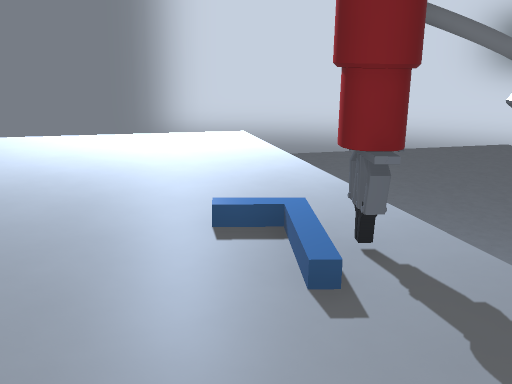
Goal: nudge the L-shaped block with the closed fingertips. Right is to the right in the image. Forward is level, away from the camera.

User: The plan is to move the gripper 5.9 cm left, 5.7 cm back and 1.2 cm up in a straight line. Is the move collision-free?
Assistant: No
